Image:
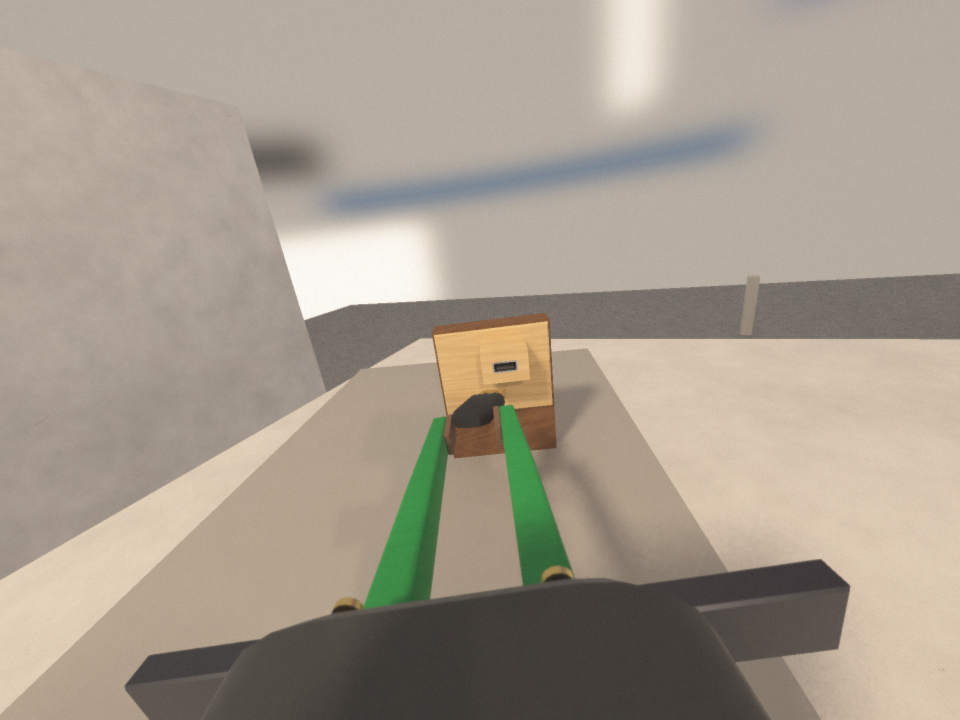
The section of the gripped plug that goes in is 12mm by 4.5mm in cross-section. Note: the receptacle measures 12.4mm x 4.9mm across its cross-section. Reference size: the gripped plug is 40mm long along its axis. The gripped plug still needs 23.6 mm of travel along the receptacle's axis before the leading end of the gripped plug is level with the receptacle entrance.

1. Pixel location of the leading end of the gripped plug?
[494, 393]
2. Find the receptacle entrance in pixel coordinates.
[505, 366]
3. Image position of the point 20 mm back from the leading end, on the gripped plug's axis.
[482, 406]
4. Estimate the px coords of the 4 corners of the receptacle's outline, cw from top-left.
[493, 364], [515, 361], [516, 369], [494, 372]
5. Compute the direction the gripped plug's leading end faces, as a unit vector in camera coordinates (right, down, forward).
[0.32, -0.22, 0.92]
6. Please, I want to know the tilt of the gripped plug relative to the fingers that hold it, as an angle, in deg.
19
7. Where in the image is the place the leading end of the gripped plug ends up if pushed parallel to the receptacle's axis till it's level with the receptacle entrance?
[492, 375]
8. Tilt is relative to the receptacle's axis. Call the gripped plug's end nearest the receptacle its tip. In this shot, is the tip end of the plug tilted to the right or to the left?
It's tilted to the right.
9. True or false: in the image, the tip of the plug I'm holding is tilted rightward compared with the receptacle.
True
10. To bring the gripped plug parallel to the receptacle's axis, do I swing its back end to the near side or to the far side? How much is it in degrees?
10 degrees to the far side
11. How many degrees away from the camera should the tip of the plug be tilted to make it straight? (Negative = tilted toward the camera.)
-10°
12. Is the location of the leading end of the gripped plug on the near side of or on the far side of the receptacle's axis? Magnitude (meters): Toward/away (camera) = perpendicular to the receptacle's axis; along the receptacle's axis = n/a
0.005 m to the far side
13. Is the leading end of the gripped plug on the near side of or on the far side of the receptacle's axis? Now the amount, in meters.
0.005 m to the far side
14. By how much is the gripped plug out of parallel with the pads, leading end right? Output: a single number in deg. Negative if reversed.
17
